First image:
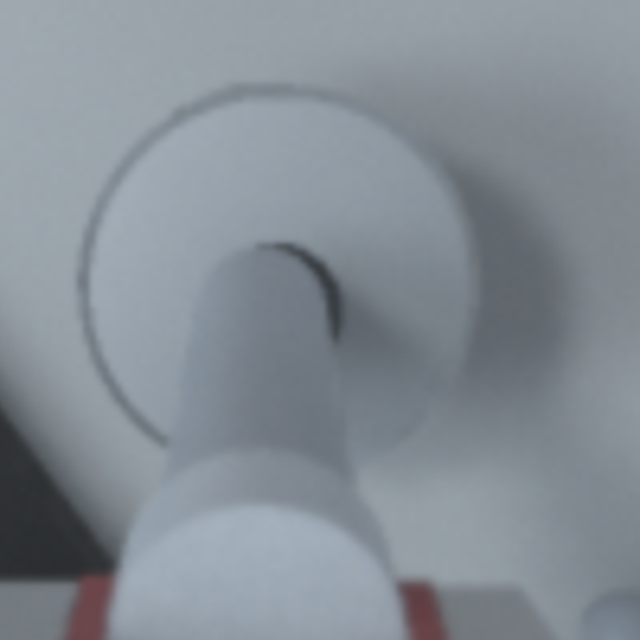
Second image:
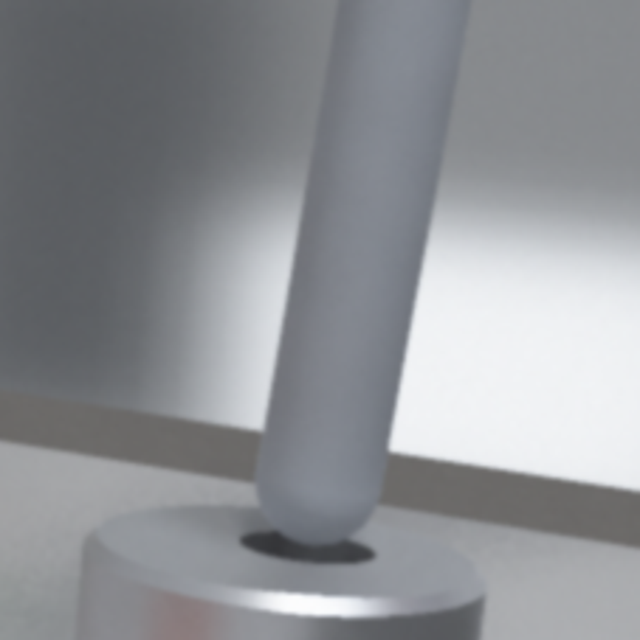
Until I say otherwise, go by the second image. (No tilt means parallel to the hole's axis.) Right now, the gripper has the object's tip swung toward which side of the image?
Left

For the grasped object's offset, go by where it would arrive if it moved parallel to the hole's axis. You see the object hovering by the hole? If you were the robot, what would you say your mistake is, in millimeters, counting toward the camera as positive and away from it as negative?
+2 mm

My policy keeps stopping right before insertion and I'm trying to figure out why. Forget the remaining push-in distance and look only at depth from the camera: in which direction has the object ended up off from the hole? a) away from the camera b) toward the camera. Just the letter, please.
b

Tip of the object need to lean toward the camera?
No

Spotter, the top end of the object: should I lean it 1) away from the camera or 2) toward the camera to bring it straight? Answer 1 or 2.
2

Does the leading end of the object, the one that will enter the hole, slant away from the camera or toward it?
toward
